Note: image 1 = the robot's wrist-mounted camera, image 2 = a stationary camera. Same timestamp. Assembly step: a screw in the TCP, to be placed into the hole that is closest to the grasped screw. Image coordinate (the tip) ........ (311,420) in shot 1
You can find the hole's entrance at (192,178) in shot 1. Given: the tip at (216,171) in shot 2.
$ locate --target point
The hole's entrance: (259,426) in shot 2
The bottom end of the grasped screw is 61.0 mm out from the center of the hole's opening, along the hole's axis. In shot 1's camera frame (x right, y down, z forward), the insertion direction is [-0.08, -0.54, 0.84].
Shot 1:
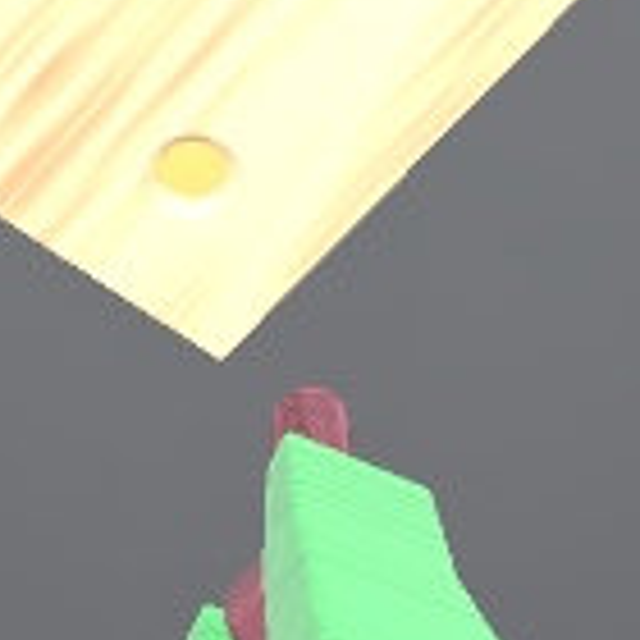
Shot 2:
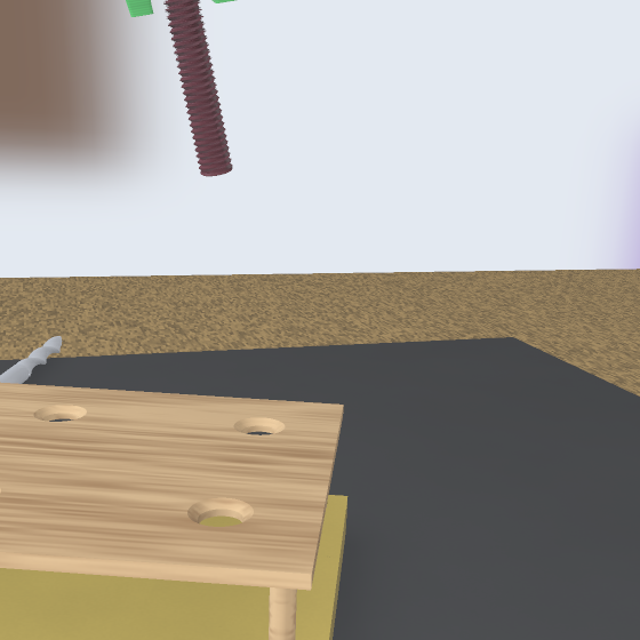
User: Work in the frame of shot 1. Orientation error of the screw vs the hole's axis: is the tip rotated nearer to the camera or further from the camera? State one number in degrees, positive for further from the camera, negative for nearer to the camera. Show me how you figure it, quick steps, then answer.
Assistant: If it were straight, the screw would be seen about 37° from end-on
It's seen about 22° from end-on
Its tail end leans 37 - 22 = 15° nearer to the camera, so its tip points further from the camera
Answer: 15

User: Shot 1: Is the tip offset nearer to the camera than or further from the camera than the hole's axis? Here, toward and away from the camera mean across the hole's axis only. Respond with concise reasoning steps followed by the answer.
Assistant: Shot 1: tip at (311,420), hole at (192,178)
Shot 2: tip at (216,171), hole at (259,426)
Let g be the gap along the axis, d the offset away from shot 1's camera, and s the offset to the right in shot 1
s ≈ 11.3 mm
In shot 1 it looks 25.4 mm out along the axis: 0.5 g + 0.87 d - 0.04 s = 25.4
In shot 2 it looks 59.4 mm out along the axis: 0.94 g + 0.2 d + 0.28 s = 59.4
Solving: g = 61.0 mm, d = -5.3 mm
Answer: nearer

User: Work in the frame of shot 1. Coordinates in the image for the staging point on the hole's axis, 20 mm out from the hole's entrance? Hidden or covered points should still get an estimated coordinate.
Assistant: (195,259)

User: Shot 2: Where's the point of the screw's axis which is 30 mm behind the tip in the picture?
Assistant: (187,31)

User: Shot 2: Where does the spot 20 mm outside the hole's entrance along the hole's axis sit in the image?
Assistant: (260,349)

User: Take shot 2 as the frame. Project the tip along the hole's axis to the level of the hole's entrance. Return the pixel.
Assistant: (218,417)

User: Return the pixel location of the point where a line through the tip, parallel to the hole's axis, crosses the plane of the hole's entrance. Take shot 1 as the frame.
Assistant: (276,137)

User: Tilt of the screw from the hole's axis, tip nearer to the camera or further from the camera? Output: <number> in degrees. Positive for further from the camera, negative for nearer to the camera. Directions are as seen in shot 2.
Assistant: 11

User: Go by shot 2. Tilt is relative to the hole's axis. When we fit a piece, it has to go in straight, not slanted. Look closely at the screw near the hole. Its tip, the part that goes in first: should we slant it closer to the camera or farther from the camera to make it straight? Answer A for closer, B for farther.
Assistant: A
